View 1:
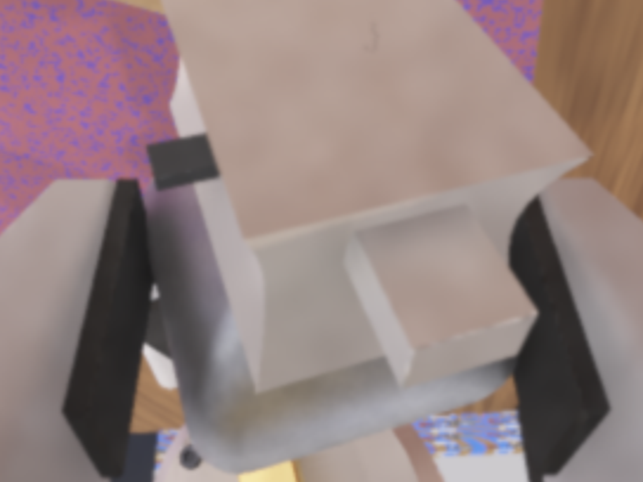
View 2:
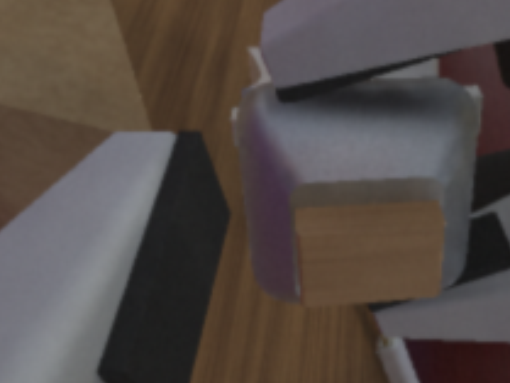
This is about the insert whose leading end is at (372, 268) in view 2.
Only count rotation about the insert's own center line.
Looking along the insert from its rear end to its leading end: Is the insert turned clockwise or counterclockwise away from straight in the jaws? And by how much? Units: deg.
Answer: 17° counterclockwise
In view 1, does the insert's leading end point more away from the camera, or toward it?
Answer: away
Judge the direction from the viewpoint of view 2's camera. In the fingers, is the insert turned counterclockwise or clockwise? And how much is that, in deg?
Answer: 17° clockwise
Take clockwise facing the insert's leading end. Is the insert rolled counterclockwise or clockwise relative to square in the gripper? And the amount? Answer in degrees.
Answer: 17° clockwise
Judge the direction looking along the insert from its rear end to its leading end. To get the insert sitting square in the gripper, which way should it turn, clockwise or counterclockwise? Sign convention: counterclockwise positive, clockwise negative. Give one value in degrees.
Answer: -17
